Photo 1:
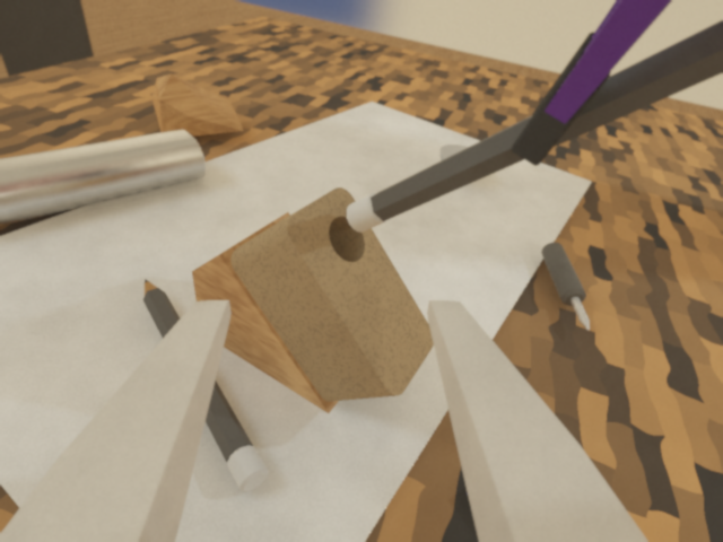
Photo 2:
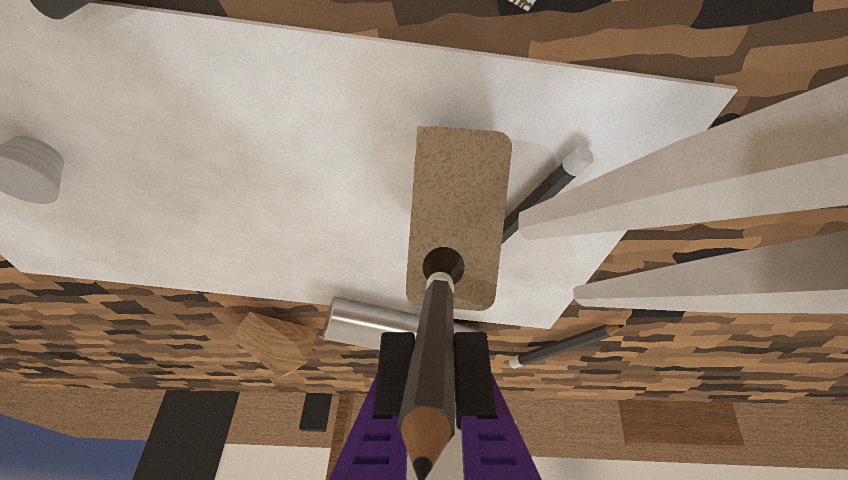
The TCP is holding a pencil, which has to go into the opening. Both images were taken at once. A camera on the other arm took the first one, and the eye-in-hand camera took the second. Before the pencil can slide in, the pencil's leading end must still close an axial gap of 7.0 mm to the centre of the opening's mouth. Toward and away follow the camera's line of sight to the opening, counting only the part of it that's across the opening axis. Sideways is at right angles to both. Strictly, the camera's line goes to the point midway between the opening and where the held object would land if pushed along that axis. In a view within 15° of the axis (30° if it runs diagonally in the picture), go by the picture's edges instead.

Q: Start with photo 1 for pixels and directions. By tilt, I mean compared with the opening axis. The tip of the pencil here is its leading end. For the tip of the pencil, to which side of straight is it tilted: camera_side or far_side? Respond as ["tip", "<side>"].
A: ["tip", "camera_side"]

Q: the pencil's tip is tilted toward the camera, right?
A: yes

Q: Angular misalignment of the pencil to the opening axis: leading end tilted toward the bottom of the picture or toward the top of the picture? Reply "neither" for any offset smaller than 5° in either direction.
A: neither

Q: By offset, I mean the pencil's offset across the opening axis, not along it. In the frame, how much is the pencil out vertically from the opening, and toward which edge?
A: 5.1 mm, toward the top edge

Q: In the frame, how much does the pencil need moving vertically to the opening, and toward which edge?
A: 5.1 mm, toward the bottom edge
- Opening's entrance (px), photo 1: (347, 239)
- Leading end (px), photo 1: (355, 218)
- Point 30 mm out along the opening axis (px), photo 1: (412, 209)
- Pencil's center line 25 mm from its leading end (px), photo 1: (413, 191)
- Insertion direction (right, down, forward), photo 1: [-0.69, 0.26, 0.68]
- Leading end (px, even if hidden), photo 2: (440, 284)
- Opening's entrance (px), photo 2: (443, 267)
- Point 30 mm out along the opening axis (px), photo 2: (445, 288)
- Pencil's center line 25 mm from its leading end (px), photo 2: (438, 302)
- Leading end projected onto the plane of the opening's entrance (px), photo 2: (439, 279)
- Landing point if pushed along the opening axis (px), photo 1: (341, 225)

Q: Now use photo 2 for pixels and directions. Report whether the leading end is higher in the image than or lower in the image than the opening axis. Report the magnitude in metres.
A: Lower, 0.0049 m

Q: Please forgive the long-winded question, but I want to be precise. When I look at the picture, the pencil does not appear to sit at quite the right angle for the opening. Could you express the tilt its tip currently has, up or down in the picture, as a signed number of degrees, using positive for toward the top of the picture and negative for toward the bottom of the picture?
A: -1.6°

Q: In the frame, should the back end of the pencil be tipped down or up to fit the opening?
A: down
